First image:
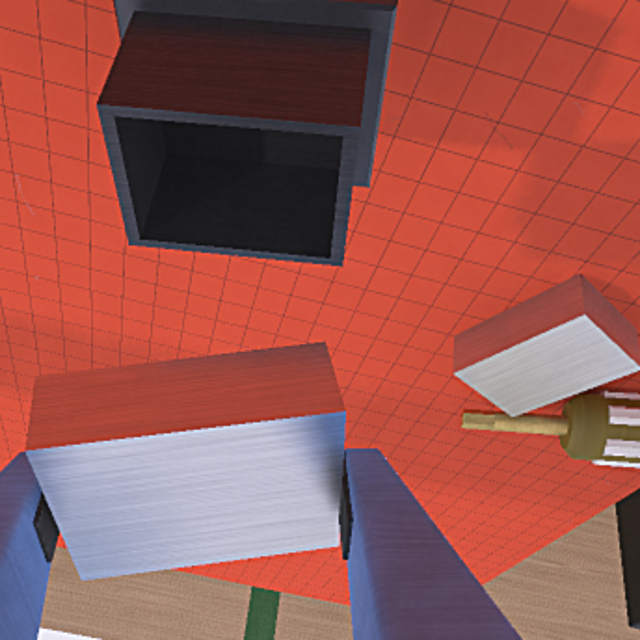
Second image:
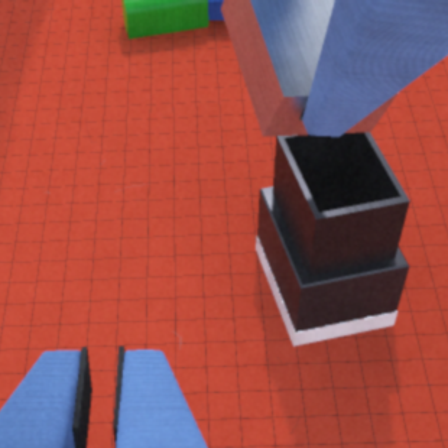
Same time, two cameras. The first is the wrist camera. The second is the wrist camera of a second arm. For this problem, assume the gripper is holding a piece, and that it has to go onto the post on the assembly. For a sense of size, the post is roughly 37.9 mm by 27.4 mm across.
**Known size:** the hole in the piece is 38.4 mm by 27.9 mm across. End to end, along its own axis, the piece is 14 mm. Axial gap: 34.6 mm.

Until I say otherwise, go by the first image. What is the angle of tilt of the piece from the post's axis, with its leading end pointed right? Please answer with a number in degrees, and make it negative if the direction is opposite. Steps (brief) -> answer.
Leading end at (194, 431)
10 mm back along its center line: (198, 480)
If it were straight, that would be at (181, 489)
The difference has a component of 14.2 px right
At about 6.85 px/mm, that's 14.2 / 6.85 = 2.1 mm
Its rear end leans asin(2.1 / 10) = 12° that way, so its leading end points left
Answer: -12
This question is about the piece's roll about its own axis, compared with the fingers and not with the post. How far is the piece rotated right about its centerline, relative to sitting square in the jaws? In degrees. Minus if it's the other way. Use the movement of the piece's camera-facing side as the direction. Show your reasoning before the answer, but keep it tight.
Across its leading end, its midline runs from (63, 447) to (323, 415)
Square in the fingers, that would run from (61, 444) to (323, 419)
So it's rolled about 2° left
Answer: -2
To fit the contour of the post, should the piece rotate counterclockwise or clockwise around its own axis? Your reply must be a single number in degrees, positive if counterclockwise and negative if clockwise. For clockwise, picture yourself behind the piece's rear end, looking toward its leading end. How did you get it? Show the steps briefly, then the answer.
Across its leading end, its midline runs from (63, 447) to (323, 415)
Matched to the post, that would run from (61, 444) to (323, 419)
So it's rolled about 2° counterclockwise
Answer: -2
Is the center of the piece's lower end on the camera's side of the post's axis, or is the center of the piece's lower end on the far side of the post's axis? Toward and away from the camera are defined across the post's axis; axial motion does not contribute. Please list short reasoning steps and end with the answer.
The first image: leading end at (194, 431), post at (231, 193)
The second image: leading end at (294, 70), post at (340, 166)
Let g be the gap along the axis, d the offset away from the first image's camera, and s the offset to the right in the first image
s ≈ 2.6 mm
In the first image it looks 35.2 mm out along the axis: 0.67 g + 0.74 d - 0.01 s = 35.2
In the second image it looks 22.4 mm out along the axis: 0.76 g - 0.15 d - 0.63 s = 22.4
Solving: g = 34.8 mm, d = 16.1 mm
Answer: Far side
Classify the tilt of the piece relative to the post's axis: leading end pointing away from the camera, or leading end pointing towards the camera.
Away
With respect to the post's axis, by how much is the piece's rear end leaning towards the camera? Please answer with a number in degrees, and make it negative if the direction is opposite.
17
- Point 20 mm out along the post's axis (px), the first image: (208, 288)
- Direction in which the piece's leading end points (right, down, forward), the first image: [-0.13, -0.73, 0.67]
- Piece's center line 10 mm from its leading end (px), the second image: (309, 41)
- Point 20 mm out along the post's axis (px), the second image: (349, 109)
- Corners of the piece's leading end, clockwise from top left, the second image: (220, 9), (323, 10), (370, 132), (262, 137)
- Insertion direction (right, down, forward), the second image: [0.05, 0.59, 0.81]
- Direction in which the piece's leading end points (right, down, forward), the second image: [-0.23, 0.40, 0.89]
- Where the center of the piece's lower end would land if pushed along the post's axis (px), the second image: (285, 174)
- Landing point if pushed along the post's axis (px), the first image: (230, 265)
